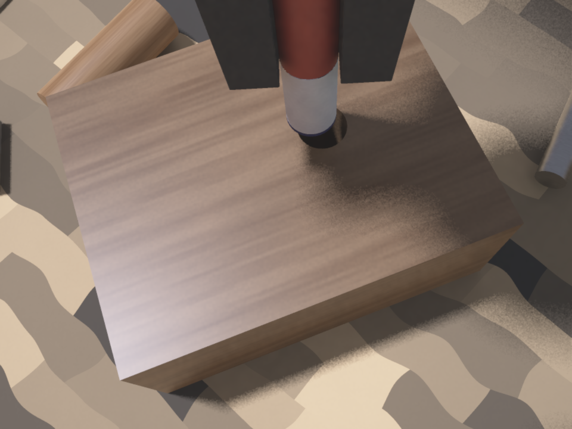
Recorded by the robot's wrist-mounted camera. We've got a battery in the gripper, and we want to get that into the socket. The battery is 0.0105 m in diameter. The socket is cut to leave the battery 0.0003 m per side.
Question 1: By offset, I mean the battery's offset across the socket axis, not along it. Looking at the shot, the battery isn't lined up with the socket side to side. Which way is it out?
Left

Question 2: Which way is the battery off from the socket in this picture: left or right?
left

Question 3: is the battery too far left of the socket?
yes

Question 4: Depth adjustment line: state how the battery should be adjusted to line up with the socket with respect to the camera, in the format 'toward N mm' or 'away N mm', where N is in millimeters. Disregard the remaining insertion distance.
away 0.6 mm

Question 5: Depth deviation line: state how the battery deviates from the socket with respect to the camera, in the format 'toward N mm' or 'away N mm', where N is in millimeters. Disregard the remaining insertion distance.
toward 0.6 mm
